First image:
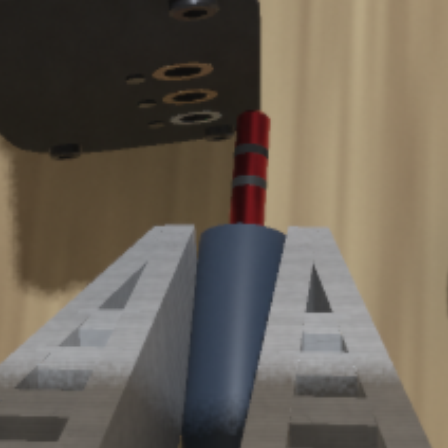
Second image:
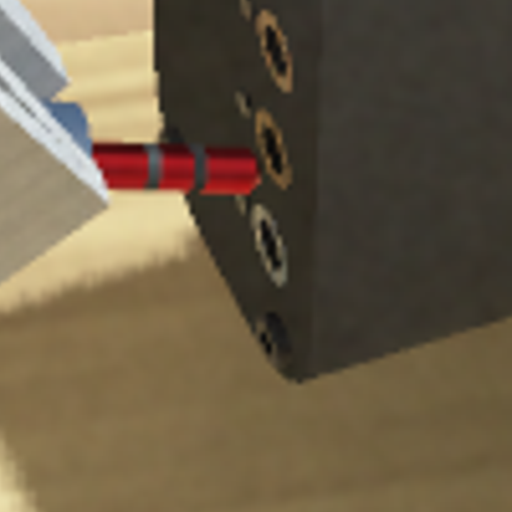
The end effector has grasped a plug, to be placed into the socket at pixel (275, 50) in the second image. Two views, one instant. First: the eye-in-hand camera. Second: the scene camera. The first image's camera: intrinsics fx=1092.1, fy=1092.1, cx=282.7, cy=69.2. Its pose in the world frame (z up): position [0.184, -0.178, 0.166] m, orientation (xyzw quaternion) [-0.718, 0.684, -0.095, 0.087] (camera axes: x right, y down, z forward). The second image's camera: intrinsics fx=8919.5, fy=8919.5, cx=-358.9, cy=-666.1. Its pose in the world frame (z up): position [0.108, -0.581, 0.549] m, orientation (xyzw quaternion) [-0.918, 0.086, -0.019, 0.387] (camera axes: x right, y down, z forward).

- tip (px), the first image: [254, 115]
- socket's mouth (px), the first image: [182, 71]
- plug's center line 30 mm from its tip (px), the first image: [234, 409]
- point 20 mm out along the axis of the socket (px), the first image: [204, 271]
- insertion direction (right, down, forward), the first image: [-0.13, -0.96, 0.25]
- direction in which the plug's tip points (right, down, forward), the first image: [0.05, -0.86, 0.51]
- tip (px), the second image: [253, 171]
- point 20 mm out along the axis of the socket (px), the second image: [18, 128]
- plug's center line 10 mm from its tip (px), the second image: [123, 166]
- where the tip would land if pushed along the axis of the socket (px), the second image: [310, 154]
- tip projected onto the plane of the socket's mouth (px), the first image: [248, 74]
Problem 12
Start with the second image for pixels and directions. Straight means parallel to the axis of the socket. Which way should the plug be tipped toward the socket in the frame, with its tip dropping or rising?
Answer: rising
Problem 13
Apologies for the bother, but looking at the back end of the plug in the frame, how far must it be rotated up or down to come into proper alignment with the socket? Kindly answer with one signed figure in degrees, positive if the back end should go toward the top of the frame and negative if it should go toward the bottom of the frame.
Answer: -17.8°
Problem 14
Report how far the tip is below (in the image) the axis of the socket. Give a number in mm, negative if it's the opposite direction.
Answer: 7.8
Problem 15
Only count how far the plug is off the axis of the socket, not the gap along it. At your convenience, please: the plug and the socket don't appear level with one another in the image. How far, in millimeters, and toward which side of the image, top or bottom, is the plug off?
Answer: Toward the bottom, 7.8 mm
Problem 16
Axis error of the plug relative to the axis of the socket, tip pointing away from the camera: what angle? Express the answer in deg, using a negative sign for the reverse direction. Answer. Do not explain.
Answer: 6.8
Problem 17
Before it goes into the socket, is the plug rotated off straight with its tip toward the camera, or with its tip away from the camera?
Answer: It's rotated with its tip away from the camera.
